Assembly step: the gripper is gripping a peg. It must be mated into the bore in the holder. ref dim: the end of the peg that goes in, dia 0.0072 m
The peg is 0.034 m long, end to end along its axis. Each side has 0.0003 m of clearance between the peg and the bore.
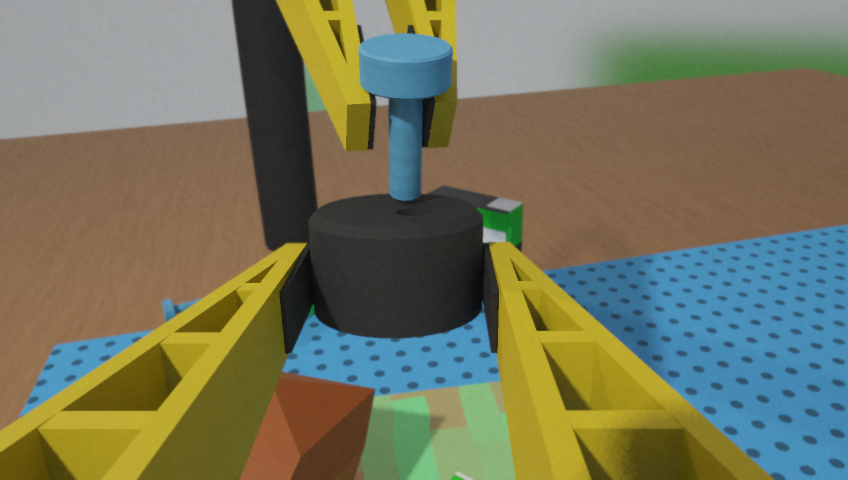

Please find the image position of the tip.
(405, 194)
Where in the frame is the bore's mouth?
(413, 211)
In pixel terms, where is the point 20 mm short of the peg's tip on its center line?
(405, 110)
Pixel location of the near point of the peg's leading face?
(405, 201)
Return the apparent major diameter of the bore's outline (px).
36
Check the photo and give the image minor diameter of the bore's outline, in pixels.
8
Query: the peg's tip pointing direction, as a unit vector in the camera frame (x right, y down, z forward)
[-0.02, 0.84, 0.54]
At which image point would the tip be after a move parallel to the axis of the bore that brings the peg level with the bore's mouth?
(405, 202)
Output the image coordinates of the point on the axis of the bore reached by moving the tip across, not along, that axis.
(413, 203)
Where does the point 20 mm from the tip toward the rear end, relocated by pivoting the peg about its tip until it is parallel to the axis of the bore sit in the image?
(403, 104)
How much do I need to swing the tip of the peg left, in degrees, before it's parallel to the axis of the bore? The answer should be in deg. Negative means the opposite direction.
-1
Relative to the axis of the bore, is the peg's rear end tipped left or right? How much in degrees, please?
1 degree right
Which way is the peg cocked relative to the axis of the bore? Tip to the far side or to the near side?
Far side
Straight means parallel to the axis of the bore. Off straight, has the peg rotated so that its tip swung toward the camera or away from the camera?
Away from the camera
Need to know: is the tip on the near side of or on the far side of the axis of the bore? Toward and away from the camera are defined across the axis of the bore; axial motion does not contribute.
Far side
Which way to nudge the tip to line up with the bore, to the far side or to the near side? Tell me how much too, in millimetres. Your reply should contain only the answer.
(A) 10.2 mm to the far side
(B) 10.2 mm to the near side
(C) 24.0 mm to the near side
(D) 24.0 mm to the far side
B
